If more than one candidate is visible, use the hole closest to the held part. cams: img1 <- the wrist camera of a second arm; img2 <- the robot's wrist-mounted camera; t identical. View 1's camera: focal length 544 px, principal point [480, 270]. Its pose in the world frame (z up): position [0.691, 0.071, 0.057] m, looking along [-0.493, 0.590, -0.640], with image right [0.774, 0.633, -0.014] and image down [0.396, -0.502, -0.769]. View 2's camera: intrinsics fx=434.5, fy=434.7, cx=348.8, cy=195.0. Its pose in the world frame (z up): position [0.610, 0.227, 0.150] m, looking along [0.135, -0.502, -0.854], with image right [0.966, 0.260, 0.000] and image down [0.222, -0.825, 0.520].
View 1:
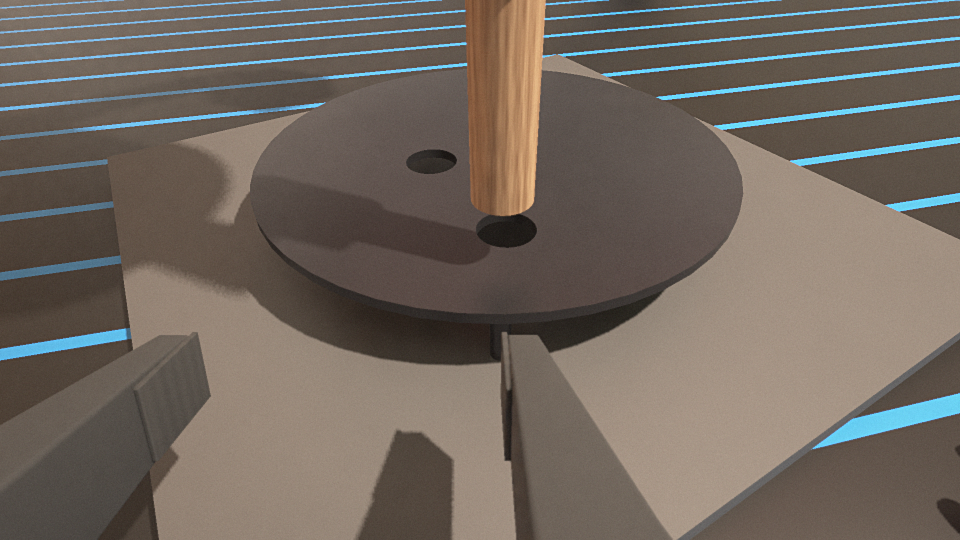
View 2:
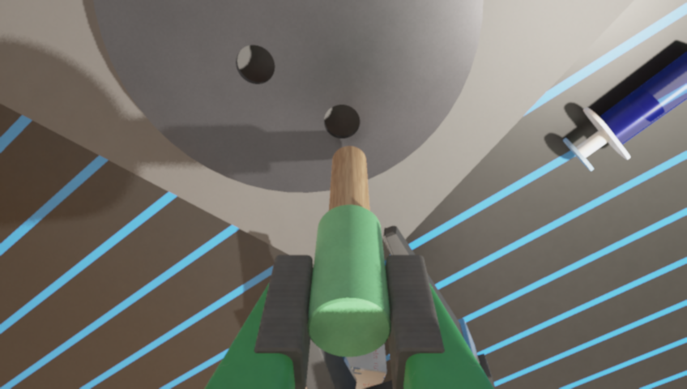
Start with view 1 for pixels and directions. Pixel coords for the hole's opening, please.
[506, 229]

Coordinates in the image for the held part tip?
[502, 198]

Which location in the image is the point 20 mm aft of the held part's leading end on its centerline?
[503, 109]

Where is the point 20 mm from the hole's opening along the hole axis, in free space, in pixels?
[507, 156]

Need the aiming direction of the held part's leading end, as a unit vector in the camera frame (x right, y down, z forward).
[0.01, 0.77, 0.64]

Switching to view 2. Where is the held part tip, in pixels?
[349, 161]

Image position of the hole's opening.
[341, 121]

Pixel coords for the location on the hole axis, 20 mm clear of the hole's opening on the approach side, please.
[341, 141]

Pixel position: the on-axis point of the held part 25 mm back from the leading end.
[349, 193]

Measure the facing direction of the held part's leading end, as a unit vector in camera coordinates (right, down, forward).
[0.00, -0.52, 0.85]

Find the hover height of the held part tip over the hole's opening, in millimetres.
16.0

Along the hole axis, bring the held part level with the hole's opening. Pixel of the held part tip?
[349, 144]

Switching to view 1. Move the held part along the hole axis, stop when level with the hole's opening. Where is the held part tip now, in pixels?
[501, 256]

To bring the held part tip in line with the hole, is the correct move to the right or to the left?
right

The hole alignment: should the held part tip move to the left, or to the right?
right

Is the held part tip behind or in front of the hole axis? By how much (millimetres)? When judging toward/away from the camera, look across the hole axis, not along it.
10.9 mm in front

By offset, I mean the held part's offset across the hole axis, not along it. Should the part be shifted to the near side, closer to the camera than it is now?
No
